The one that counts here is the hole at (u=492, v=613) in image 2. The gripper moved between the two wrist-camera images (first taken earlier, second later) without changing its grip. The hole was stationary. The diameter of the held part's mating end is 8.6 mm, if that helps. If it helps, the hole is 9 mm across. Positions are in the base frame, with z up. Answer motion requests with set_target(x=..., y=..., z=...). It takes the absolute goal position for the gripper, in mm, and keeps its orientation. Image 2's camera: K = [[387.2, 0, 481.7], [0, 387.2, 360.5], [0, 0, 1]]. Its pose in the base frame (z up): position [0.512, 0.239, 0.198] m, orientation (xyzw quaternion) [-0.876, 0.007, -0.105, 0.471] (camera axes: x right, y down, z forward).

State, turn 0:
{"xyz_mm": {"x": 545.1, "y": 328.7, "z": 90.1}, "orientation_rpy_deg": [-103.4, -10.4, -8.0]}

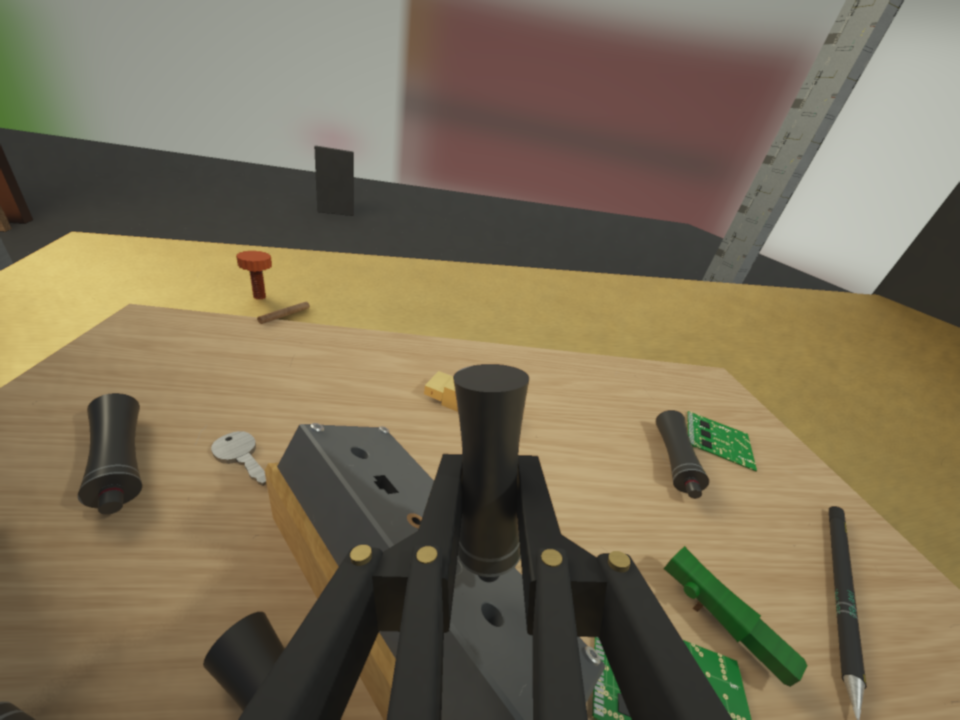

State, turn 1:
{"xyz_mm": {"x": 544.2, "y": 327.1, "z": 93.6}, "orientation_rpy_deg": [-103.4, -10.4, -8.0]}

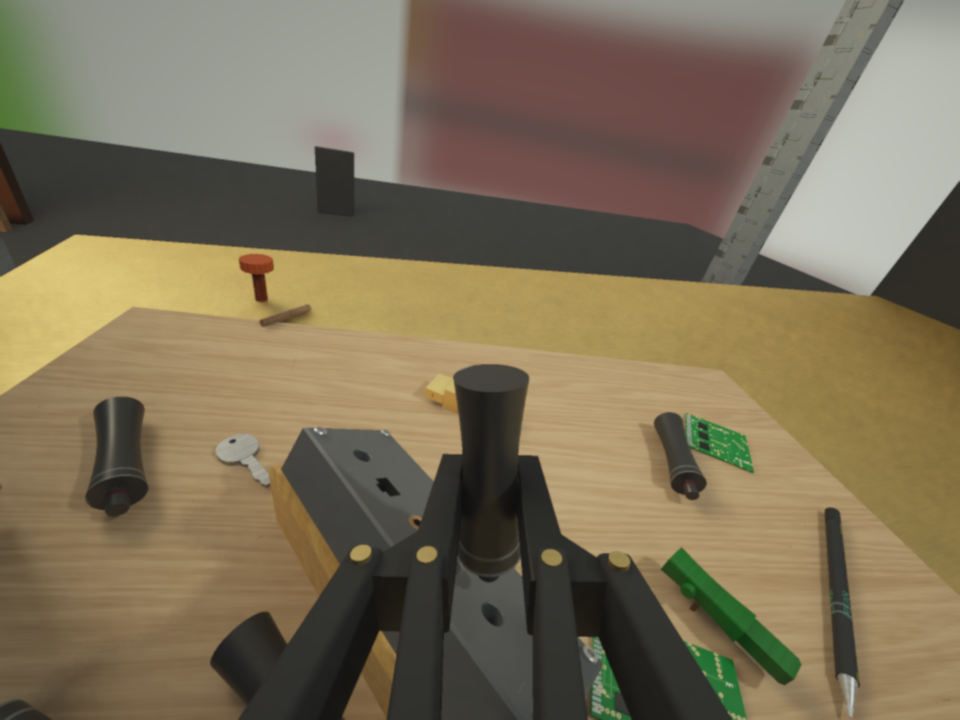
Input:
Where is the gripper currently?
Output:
{"x": 544.2, "y": 327.1, "z": 93.6}
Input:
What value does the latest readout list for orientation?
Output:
[-103.4, -10.4, -8.0]
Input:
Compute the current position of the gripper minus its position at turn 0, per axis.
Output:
{"x": -0.9, "y": -1.6, "z": 3.5}
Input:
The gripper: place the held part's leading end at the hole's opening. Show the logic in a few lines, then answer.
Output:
Now at {"x": 544.2, "y": 327.1, "z": 93.6}
Move by {"x": 2.1, "y": -9.5, "z": -9.6}
x: 544.2 + 2.1 = 546.3
y: 327.1 - 9.5 = 317.6
z: 93.6 - 9.6 = 84.0
Answer: set_target(x=546.3, y=317.6, z=84.0)
